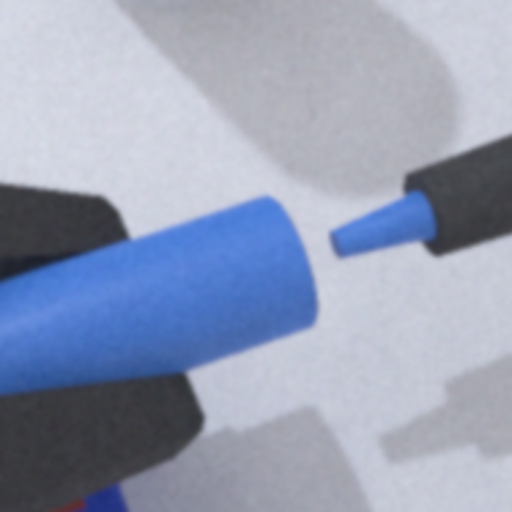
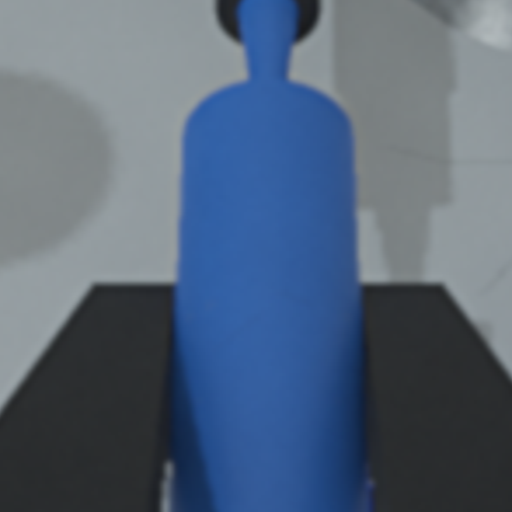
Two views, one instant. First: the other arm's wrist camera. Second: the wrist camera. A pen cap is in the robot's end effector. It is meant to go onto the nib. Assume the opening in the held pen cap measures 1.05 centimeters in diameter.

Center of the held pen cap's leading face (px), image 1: (290, 260)
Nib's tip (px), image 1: (335, 245)
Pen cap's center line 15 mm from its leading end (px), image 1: (148, 308)
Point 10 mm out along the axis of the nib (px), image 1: (242, 276)
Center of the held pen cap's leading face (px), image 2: (268, 138)
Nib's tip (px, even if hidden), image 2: (268, 94)
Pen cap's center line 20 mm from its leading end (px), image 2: (268, 336)
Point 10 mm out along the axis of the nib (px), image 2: (268, 185)
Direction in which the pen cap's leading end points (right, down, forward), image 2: [0.00, -0.80, 0.60]
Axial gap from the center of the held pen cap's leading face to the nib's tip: 4.9 mm
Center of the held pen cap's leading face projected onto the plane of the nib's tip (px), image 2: (268, 94)
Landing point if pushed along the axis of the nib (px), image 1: (335, 245)
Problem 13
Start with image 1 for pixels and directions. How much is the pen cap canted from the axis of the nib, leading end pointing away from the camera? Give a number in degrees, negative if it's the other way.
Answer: 0
